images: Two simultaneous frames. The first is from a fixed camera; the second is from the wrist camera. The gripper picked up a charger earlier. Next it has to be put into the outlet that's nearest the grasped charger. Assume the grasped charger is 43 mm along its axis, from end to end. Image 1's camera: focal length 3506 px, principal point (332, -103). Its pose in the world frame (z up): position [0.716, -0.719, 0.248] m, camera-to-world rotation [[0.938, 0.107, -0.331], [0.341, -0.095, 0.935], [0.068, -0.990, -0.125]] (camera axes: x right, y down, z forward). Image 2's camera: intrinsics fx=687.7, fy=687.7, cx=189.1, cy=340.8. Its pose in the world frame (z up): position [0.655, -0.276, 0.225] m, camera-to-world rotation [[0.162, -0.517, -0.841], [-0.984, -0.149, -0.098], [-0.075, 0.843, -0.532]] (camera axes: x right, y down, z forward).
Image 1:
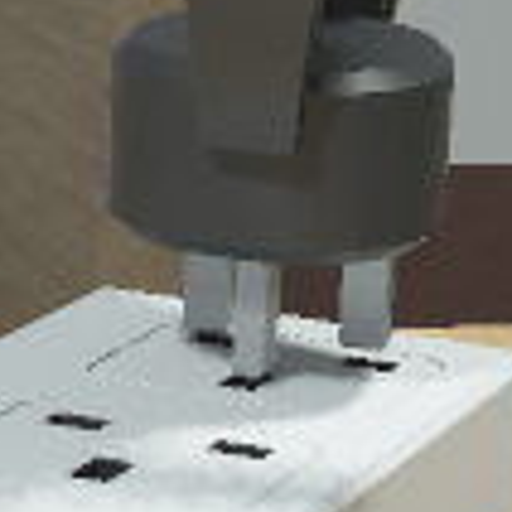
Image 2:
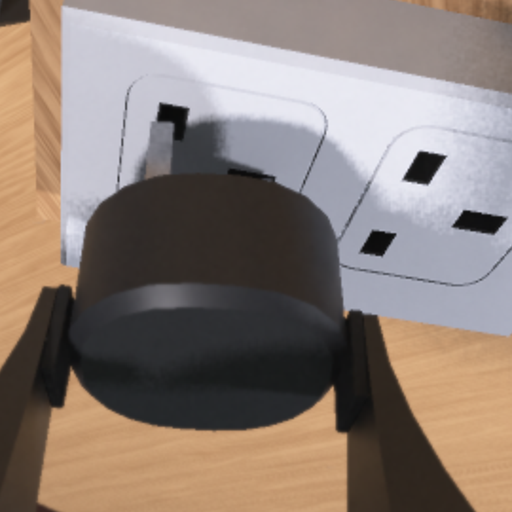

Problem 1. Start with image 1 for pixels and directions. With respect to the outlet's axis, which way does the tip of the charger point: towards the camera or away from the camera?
away

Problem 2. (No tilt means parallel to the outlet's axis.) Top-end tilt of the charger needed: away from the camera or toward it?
The top end needs tilting 2° away from the camera.

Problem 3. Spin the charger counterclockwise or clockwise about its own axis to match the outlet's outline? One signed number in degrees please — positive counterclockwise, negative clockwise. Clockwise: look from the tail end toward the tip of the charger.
-7

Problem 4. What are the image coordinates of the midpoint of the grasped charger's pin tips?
(268, 355)

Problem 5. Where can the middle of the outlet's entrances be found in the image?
(268, 367)

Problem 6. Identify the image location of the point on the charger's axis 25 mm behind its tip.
(278, 173)

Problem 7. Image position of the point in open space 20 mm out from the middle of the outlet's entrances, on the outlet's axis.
(278, 221)

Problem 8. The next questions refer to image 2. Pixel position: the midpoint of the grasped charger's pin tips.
(210, 181)

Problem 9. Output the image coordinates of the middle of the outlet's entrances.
(211, 175)

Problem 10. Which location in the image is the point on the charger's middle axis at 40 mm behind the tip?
(205, 360)

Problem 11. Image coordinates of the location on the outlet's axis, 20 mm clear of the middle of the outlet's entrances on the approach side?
(205, 255)

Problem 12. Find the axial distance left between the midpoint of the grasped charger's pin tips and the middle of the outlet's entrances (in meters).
0.0016 m

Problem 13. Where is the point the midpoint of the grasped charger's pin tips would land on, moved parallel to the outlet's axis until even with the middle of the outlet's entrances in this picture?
(211, 175)

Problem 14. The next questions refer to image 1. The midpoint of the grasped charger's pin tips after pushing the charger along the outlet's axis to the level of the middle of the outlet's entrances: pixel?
(267, 367)
